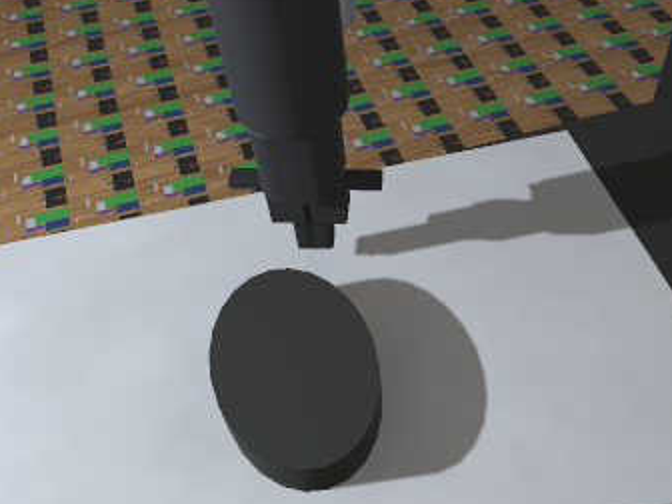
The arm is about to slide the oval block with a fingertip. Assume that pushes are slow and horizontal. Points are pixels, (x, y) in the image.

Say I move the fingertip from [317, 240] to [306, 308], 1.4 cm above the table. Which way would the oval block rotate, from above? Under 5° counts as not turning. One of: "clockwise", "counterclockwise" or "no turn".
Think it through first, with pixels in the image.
In the image, it goes mostly down.
The center of mass is at [296, 372].
The push's line passes through the center of mass.
Pushing down, through the center of mass, slides it with almost no turn.
Answer: no turn
